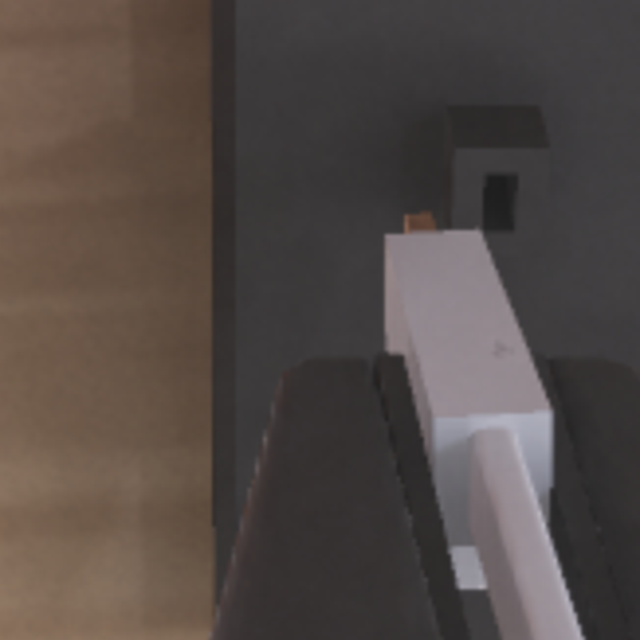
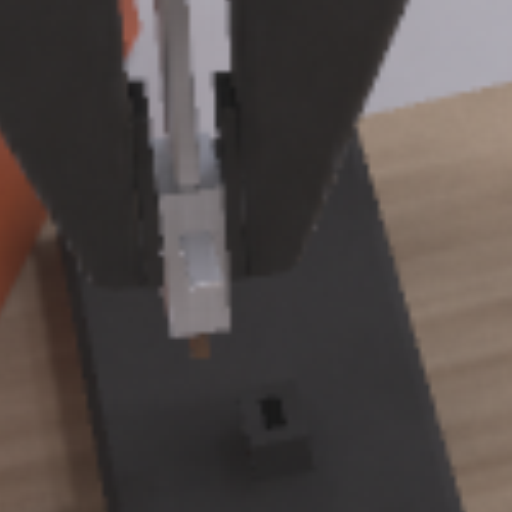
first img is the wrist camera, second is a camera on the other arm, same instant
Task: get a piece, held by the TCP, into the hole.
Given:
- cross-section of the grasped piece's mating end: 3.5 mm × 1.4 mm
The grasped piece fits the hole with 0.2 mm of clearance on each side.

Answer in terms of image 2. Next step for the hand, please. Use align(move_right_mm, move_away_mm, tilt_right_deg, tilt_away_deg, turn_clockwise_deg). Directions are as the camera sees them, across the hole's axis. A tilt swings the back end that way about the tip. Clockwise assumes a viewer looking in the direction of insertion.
align(5.6, -2.4, -4, -1, 2)
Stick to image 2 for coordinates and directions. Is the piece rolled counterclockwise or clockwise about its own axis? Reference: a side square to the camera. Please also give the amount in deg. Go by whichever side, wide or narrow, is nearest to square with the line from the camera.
Hard to tell from this view: somewhere between 7.0° clockwise and 37.0° counterclockwise. A closer look or another angle would help.
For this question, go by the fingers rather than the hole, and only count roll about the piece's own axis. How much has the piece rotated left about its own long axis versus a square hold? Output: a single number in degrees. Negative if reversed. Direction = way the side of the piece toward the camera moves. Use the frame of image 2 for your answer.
-4.0
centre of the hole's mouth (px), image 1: [500, 202]
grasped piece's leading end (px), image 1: [417, 239]
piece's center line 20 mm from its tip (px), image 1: [485, 460]
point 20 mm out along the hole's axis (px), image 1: [545, 412]
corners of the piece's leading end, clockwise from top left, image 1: [404, 213], [430, 211], [430, 265], [404, 266]
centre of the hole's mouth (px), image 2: [272, 412]
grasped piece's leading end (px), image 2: [198, 346]
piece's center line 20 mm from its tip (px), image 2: [184, 177]
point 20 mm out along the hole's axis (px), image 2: [246, 256]
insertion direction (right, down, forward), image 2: [0.02, 0.68, 0.73]
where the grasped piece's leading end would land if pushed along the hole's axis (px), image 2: [209, 405]
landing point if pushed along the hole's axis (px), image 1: [405, 165]
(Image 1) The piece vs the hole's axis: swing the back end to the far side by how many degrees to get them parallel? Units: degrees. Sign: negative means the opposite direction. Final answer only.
0.3
